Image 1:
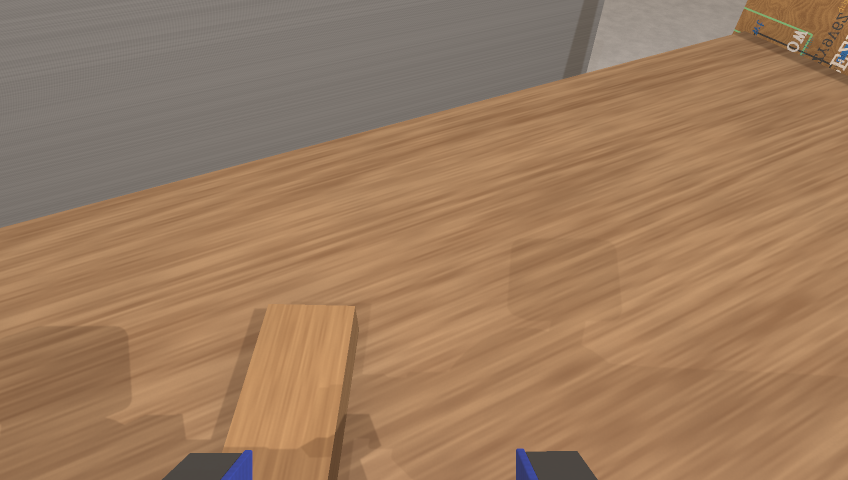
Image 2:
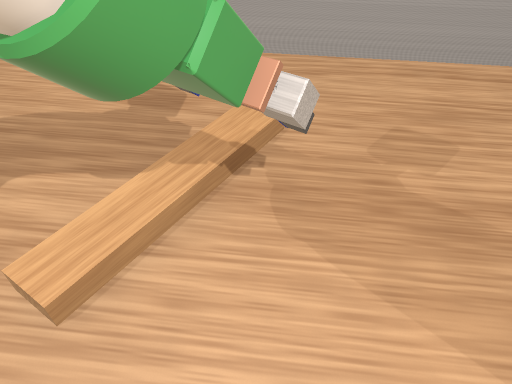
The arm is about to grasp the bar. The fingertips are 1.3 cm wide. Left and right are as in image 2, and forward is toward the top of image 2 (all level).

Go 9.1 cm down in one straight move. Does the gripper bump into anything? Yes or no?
Yes
